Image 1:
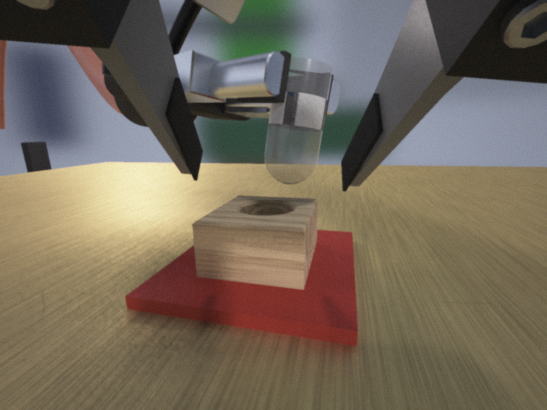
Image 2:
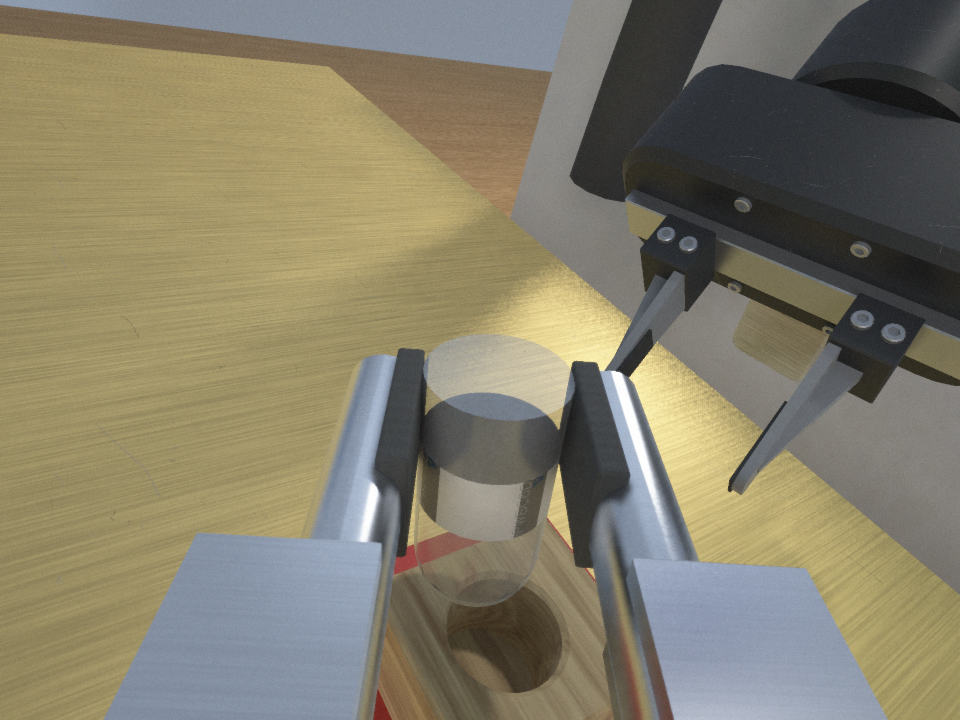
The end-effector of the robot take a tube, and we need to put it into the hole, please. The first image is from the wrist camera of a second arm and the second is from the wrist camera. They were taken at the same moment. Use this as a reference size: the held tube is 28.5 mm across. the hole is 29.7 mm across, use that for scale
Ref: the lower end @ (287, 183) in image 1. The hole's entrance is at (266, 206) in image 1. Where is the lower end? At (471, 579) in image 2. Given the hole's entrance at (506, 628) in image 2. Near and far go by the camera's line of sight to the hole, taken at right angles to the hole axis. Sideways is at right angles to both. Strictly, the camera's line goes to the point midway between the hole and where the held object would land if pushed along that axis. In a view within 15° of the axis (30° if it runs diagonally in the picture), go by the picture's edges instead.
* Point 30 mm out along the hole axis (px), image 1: (265, 150)
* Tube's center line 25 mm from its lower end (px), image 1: (294, 137)
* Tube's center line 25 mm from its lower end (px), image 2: (481, 504)
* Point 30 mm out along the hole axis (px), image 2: (542, 555)
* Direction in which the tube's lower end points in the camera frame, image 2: [-0.10, 0.84, 0.54]
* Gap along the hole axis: 12 mm
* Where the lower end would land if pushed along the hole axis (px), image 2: (460, 606)
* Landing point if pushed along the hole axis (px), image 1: (287, 204)

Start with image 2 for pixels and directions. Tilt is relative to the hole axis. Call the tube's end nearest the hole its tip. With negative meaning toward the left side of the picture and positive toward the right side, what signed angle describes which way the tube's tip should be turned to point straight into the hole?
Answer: -9°

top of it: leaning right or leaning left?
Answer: left

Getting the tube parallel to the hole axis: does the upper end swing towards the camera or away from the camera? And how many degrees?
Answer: 0°

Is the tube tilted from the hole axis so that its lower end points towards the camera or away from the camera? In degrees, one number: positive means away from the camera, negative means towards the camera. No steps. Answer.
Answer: 0

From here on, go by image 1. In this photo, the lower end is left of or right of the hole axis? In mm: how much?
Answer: 11 mm right

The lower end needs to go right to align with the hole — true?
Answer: No
